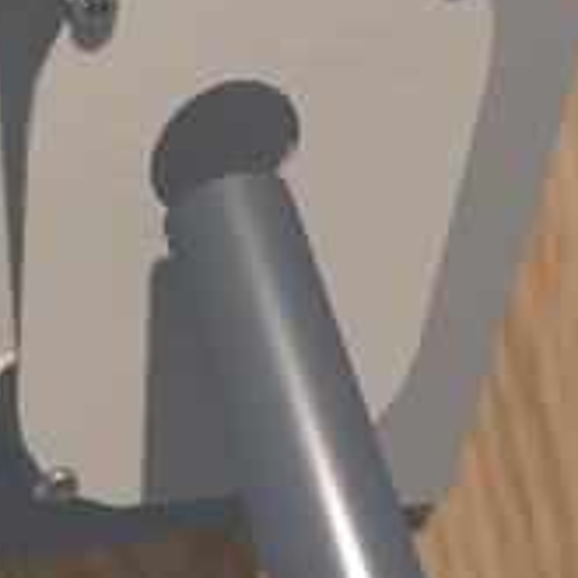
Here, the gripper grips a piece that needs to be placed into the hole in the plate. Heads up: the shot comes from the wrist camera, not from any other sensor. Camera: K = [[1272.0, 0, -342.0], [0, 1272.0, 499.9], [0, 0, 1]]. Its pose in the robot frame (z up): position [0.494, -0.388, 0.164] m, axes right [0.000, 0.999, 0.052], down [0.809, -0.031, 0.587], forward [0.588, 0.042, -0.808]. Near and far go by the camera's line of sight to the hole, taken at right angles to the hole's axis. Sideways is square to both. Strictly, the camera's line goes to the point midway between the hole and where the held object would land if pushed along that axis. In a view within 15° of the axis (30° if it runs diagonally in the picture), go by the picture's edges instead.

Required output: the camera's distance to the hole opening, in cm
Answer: 14.9 cm
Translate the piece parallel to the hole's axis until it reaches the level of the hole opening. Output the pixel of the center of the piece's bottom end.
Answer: [208, 189]
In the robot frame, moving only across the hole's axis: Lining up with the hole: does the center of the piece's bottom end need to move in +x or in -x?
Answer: -x
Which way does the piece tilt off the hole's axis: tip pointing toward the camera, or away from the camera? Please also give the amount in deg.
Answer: toward, 20°
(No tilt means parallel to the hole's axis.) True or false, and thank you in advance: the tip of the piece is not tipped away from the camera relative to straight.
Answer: True
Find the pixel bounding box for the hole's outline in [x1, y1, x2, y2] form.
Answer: [150, 80, 298, 222]
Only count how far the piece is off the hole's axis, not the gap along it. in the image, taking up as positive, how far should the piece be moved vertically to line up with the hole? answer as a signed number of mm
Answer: +3 mm
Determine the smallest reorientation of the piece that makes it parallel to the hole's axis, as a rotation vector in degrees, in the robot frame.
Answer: [2, -29, 0]
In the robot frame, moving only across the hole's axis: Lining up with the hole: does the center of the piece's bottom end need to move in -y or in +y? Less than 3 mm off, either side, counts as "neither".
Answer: neither
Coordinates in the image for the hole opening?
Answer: [224, 153]
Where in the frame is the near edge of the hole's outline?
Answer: [178, 110]
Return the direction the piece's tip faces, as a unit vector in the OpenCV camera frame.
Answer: [-0.08, -0.91, 0.41]
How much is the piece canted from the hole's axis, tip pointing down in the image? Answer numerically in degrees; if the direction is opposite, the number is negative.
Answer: -22
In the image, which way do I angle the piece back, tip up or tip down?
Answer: Tip down
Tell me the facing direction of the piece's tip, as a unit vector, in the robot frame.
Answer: [-0.49, -0.03, -0.87]
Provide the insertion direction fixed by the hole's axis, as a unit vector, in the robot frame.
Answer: [0.00, 0.00, -1.00]
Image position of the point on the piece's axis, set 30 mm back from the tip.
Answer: [307, 466]
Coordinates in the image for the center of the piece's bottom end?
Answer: [224, 204]
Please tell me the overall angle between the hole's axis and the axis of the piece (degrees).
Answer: 29°
